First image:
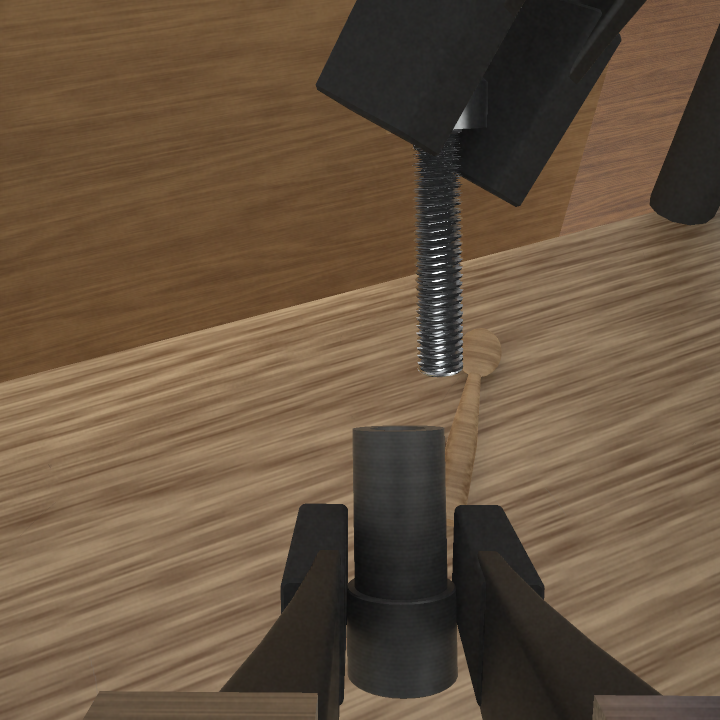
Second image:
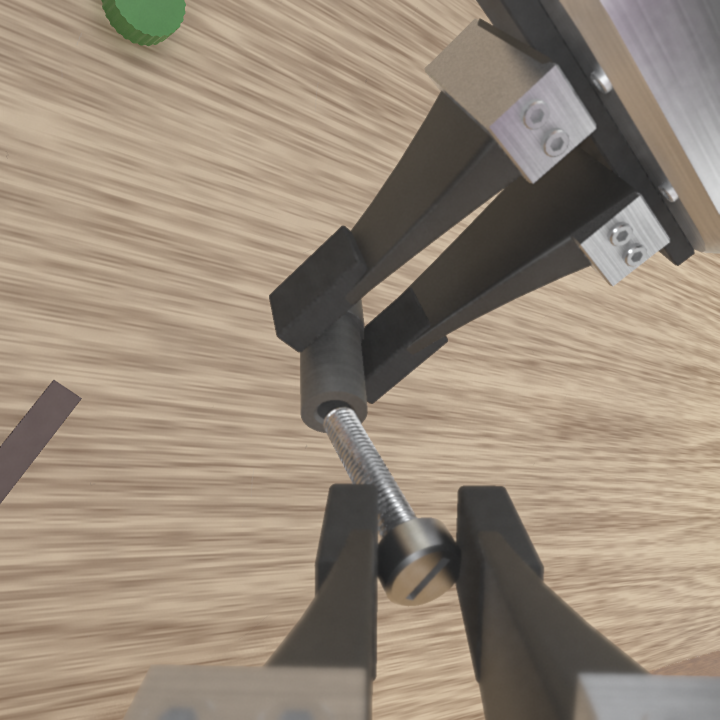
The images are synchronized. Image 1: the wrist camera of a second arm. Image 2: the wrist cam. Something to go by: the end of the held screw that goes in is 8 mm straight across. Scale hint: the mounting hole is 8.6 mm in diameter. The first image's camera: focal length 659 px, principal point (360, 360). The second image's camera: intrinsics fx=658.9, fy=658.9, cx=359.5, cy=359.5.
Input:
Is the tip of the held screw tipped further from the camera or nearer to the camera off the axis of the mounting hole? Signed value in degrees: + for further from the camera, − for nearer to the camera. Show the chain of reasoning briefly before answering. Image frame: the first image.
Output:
If it were straight, the held screw would be seen about 91° from end-on
It's seen about 70° from end-on
Its rear end leans 91 - 70 = 21° nearer to the camera, so its tip points further from the camera
So: 21
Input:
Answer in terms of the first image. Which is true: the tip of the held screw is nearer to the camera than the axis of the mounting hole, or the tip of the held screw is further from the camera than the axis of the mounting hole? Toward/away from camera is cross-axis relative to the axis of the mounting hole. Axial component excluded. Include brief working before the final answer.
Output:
The first image: tip at (440, 369), mounting hole at (398, 428)
The second image: tip at (339, 420), mounting hole at (334, 413)
Let g be the gap along the axis, d the offset away from the first image's camera, and s the offset to the right in the first image
s ≈ 7.6 mm
In the first image it looks 9.9 mm out along the axis: 1.0 g + 0.07 d = 9.9
In the second image it looks 1.1 mm across the axis (right is positive): -0.81 d - 0.58 s = 1.1
Solving: g = 10.4 mm, d = -6.8 mm
So: nearer
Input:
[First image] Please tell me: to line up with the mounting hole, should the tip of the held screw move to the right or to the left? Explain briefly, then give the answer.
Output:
Tip at (440, 369), mounting hole at (398, 428)
Gap along the axis ≈ 10.4 mm
Pushed straight in, it lands at (441, 430)
Its miss has a component of 43.2 px to the right
Scale that way ≈ 5.69 px/mm
Offset = 43.2 / 5.69 = 7.6 mm
So: left
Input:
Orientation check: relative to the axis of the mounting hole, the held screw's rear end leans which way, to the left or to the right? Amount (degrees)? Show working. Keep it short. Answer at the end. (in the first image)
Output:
Tip at (440, 369)
30 mm back along its center line: (437, 189)
If it were straight, that would be at (437, 196)
The difference has a component of 1.6 px to the left
At about 6.1 px/mm, that's 1.6 / 6.1 = 0.3 mm
Its rear end leans asin(0.3 / 30) = 1° that way, so its tip points to the right
So: left, 1 degree
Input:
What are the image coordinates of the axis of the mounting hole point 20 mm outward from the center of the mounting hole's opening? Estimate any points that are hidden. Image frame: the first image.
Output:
(396, 318)
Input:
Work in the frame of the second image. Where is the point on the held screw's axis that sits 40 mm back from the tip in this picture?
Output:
(413, 553)
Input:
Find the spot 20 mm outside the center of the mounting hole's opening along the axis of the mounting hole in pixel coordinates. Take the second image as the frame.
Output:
(338, 481)
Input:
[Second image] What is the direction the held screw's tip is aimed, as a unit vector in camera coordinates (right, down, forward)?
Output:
[-0.36, -0.53, 0.77]
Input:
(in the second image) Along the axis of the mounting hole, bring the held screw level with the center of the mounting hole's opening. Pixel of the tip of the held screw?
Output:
(337, 386)
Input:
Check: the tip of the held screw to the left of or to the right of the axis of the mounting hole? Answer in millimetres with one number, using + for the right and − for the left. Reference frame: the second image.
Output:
1.1
